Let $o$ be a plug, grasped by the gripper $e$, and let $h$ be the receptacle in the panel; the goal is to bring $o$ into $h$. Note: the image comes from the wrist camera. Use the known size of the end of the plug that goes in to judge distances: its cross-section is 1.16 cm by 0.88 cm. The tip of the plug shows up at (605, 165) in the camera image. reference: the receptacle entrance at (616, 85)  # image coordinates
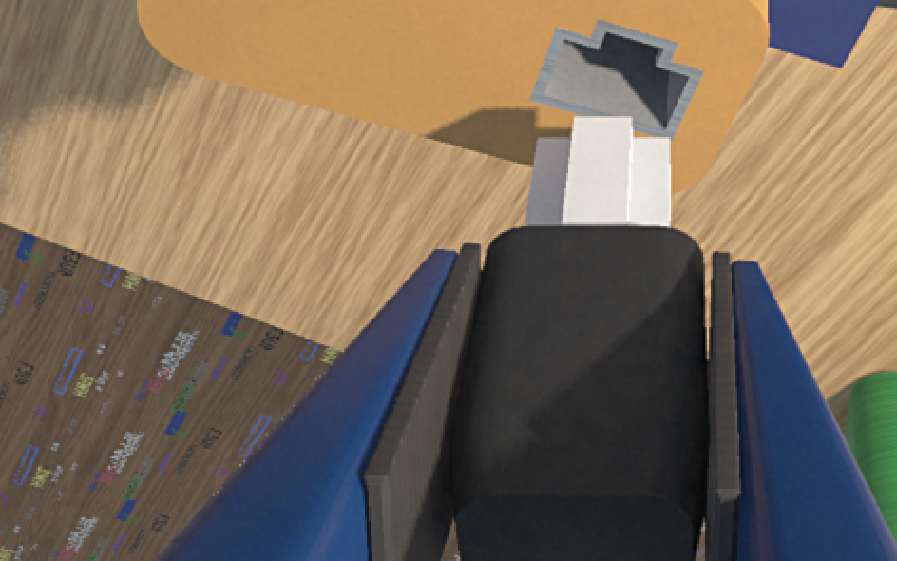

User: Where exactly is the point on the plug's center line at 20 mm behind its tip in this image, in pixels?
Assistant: (592, 327)

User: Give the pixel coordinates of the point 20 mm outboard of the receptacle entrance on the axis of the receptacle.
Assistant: (596, 241)

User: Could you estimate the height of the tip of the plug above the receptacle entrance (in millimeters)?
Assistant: 8.9

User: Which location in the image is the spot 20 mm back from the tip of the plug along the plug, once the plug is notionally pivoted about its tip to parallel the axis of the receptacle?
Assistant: (583, 344)

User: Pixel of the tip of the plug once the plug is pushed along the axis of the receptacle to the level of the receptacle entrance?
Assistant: (613, 101)

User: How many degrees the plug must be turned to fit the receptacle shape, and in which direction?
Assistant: 19° clockwise

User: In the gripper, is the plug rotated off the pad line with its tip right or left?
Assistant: Left

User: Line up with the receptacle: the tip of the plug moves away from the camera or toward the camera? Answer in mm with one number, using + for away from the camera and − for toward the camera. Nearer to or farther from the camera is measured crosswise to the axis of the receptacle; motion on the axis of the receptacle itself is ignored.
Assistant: -1.9

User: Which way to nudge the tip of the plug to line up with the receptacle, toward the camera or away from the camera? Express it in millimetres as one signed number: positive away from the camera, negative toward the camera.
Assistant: -1.9

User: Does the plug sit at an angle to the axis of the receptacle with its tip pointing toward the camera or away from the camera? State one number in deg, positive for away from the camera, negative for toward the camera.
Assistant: 6

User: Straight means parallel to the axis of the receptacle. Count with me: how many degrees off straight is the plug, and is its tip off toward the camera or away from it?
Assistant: 6 degrees, away from the camera.

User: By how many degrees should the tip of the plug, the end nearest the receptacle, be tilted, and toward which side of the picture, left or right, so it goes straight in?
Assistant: 2° to the right

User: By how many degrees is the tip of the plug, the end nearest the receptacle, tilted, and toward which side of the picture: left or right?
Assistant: 2° to the left

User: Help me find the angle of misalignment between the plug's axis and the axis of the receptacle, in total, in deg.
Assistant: 6
